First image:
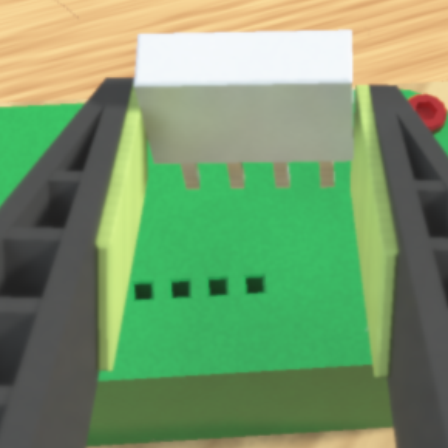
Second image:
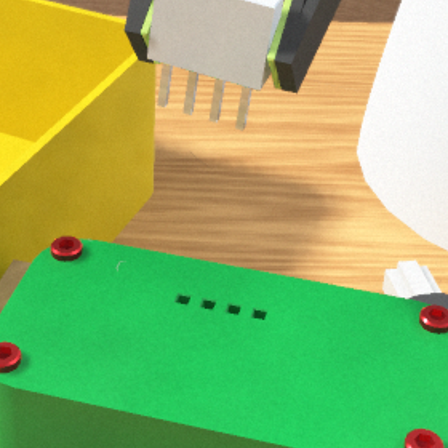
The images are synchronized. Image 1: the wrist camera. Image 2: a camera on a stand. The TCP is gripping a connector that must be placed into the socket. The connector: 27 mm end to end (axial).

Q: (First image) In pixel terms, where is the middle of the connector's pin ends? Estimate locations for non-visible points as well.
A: (260, 182)
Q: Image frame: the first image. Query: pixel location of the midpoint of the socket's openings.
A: (199, 287)
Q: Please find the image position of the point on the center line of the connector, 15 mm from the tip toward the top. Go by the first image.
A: (251, 115)
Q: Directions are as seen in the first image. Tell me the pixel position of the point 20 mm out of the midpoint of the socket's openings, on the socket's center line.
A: (197, 216)
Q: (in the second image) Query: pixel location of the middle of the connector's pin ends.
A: (201, 116)
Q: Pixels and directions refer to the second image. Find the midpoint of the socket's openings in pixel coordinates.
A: (221, 306)
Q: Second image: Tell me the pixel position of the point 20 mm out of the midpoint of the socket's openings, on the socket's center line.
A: (226, 222)
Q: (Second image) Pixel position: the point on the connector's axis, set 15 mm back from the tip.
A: (212, 43)
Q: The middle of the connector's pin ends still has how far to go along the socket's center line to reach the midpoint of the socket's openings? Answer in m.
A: 0.0383 m
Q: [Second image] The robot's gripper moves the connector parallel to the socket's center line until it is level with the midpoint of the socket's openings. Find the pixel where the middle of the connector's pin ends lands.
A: (193, 280)
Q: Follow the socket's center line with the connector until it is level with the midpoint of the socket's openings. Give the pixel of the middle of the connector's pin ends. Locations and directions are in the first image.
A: (254, 325)
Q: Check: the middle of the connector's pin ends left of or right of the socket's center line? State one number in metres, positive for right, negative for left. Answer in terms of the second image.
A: -0.0057
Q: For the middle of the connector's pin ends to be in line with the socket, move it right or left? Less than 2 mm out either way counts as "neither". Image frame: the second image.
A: right
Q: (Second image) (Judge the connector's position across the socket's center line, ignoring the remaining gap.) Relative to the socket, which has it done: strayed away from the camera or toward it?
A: away
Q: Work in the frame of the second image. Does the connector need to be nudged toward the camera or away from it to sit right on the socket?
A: Toward it
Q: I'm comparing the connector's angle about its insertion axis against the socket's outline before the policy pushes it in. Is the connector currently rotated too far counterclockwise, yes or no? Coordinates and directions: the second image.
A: No.
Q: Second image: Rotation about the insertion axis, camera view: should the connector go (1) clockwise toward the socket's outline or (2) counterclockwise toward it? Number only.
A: 2
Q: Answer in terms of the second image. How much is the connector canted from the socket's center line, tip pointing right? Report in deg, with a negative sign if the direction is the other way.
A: -5
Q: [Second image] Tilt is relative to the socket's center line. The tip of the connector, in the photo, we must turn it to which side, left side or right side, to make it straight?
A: right
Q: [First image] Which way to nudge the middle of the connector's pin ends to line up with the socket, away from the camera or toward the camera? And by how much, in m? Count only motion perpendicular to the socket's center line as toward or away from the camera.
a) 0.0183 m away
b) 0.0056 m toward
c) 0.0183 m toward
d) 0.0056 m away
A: d
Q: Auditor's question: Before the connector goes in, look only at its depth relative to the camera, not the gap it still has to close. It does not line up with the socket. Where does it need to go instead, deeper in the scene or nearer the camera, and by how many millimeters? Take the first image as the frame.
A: Deeper in the scene, 5.6 mm
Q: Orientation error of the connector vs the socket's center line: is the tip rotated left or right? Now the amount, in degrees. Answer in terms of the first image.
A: right, 5°
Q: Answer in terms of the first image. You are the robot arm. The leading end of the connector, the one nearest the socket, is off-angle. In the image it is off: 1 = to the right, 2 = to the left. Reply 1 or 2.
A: 1
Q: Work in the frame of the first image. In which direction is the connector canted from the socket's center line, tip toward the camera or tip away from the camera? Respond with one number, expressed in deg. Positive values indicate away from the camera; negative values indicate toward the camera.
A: 2
